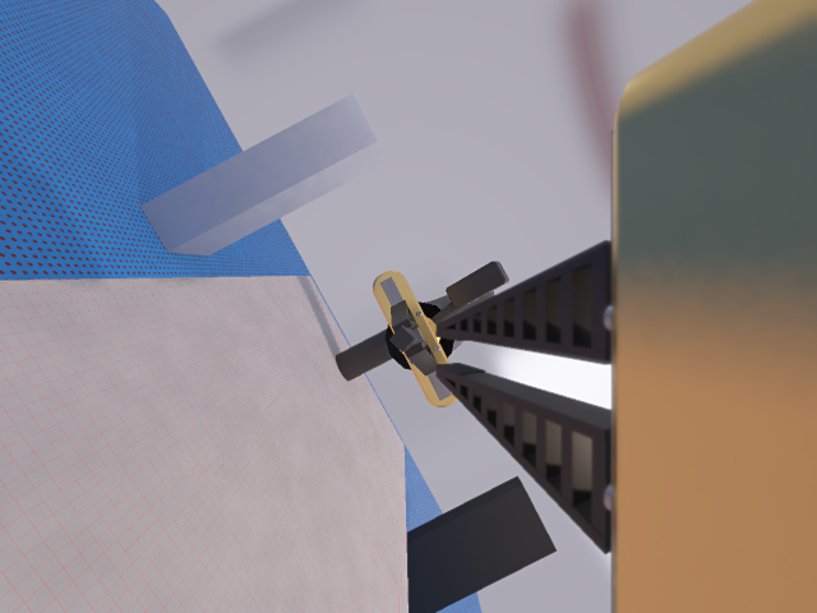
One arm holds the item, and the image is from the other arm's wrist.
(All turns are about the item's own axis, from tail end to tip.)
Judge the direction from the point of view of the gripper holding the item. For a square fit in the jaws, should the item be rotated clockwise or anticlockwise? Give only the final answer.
Anticlockwise
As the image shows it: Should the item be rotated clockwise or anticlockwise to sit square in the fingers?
Clockwise
